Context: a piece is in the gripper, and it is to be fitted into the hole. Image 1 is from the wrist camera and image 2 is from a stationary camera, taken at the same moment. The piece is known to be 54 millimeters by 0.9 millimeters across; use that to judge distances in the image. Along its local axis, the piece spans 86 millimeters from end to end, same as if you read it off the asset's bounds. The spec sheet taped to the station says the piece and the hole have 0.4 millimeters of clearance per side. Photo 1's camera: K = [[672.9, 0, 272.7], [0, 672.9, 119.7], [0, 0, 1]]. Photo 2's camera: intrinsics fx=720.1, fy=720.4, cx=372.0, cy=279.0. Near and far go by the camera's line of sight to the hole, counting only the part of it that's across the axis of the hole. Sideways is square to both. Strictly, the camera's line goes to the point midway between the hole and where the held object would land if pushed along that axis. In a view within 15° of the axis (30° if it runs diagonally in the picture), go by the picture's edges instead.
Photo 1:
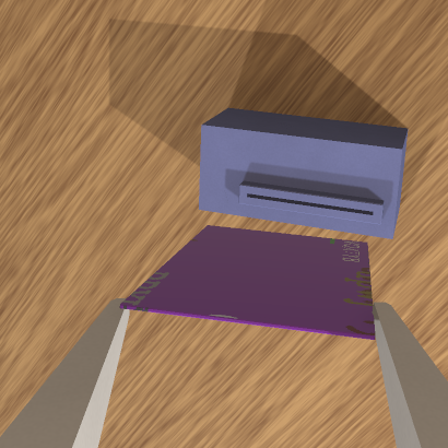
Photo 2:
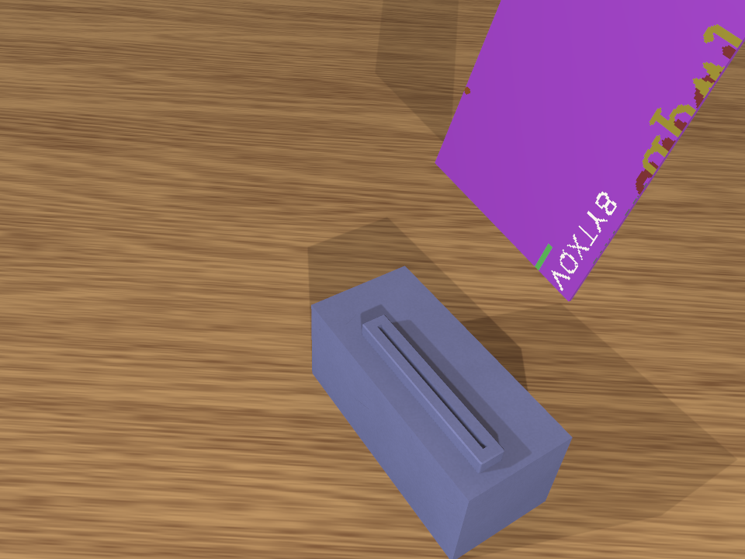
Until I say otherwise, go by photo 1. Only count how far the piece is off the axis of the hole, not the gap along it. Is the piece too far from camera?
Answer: No
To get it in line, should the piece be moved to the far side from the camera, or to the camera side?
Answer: To the far side from the camera, 12 mm.
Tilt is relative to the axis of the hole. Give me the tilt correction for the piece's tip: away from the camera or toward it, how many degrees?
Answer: Toward the camera, 12.8°
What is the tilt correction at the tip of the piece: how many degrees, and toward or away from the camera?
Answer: 12.8° toward the camera
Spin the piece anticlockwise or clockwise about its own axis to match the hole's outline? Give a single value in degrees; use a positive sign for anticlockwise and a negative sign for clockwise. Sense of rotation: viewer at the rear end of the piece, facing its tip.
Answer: -0.6
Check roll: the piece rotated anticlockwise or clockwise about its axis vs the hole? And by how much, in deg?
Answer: anticlockwise, 0.6°
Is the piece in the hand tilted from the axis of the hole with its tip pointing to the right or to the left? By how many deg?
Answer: left, 1.5°
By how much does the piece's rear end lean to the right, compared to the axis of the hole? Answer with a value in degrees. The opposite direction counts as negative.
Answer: 1.5
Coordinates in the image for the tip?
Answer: (286, 234)
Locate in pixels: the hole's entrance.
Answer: (308, 204)
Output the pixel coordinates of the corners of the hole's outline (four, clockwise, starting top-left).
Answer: (248, 193), (371, 211), (371, 215), (248, 197)
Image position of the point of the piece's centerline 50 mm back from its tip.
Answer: (267, 275)
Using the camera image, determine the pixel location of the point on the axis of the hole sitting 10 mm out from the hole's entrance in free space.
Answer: (303, 212)
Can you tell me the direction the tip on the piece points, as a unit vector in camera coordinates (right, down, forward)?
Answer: [0.12, -0.04, 0.99]
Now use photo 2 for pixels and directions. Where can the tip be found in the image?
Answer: (497, 227)
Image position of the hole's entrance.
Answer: (428, 382)
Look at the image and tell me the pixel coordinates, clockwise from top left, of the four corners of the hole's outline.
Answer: (378, 327), (382, 325), (485, 444), (481, 447)
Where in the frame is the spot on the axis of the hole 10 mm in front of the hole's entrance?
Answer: (431, 361)
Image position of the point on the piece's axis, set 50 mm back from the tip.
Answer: (590, 47)
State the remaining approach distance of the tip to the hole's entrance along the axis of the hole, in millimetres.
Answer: 60 mm
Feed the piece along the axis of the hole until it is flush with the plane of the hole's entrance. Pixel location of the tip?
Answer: (464, 376)
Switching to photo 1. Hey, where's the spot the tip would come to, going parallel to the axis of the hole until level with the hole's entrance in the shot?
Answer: (319, 180)
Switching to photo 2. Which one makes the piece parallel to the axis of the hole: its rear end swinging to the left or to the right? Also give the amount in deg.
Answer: left, 12.5°
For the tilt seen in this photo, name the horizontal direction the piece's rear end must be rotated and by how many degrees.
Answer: Left, 12.5°
